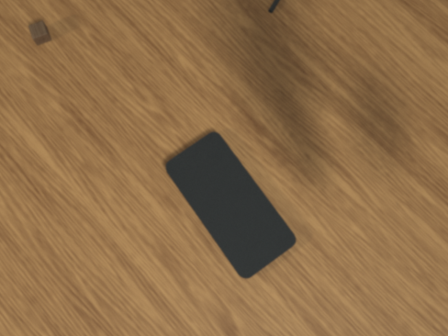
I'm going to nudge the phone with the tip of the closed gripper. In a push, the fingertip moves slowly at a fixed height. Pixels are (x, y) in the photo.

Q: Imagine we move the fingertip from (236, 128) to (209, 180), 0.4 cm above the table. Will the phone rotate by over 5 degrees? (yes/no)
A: yes
